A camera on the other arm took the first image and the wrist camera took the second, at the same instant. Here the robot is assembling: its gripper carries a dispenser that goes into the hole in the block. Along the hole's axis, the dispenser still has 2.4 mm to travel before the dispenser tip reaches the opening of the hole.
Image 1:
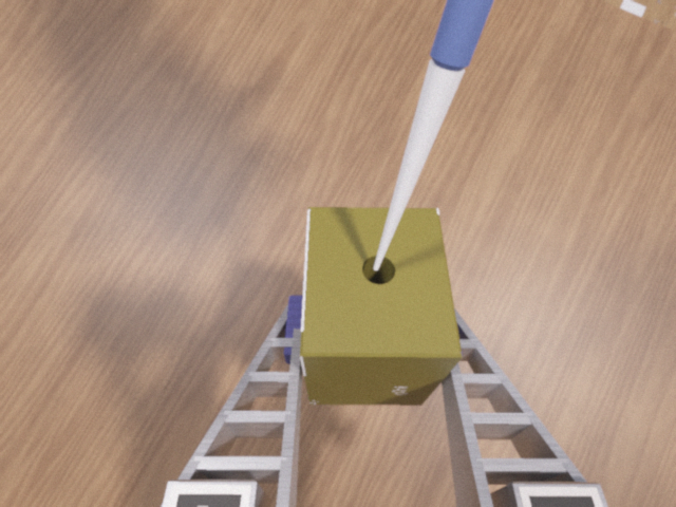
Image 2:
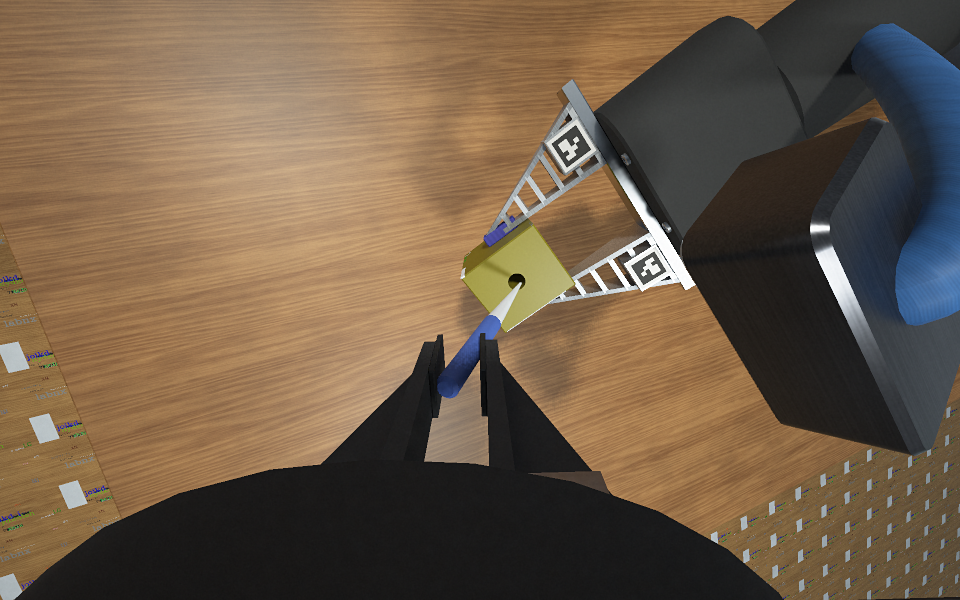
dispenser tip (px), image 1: (375, 268)
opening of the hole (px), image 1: (378, 269)
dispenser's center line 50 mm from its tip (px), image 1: (456, 39)
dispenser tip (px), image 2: (520, 283)
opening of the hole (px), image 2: (516, 281)
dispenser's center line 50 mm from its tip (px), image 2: (489, 326)
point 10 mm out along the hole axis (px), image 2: (518, 288)
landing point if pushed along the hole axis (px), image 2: (519, 282)
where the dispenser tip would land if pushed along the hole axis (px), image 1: (374, 273)

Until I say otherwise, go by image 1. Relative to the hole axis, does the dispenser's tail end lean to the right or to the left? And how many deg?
right, 7 degrees

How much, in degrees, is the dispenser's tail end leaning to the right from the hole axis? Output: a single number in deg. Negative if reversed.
7

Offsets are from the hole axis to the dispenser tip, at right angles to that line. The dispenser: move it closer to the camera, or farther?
Farther

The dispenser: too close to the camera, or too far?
Too close

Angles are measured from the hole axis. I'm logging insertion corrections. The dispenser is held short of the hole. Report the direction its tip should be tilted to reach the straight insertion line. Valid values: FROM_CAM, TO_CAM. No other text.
FROM_CAM

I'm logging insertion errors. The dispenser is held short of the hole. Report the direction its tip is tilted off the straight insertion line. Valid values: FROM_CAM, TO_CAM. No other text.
TO_CAM
